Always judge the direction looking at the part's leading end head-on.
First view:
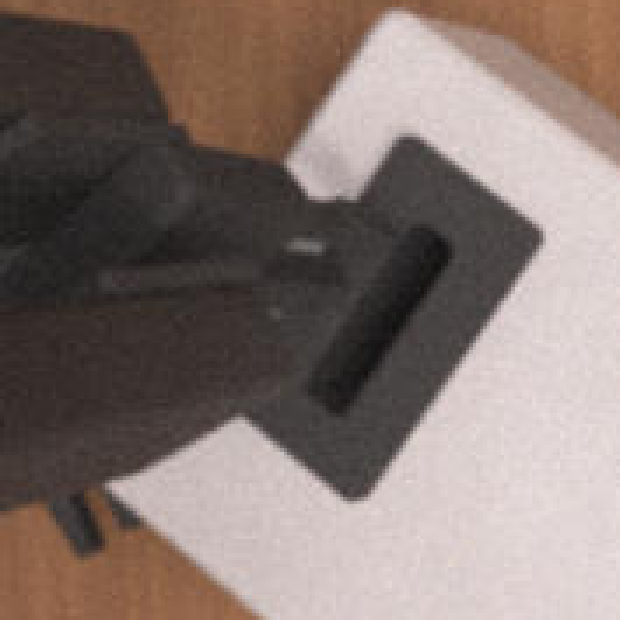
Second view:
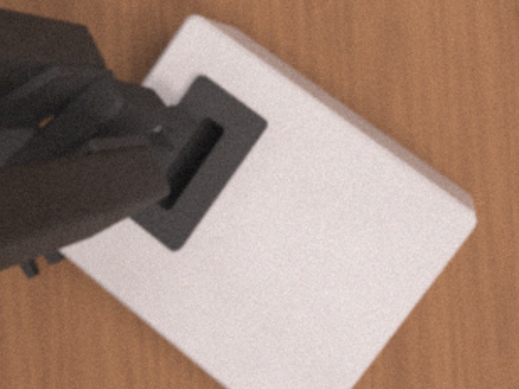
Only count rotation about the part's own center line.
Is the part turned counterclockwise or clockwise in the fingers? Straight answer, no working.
Clockwise
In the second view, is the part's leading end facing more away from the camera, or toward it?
Away
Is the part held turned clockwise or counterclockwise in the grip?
Clockwise
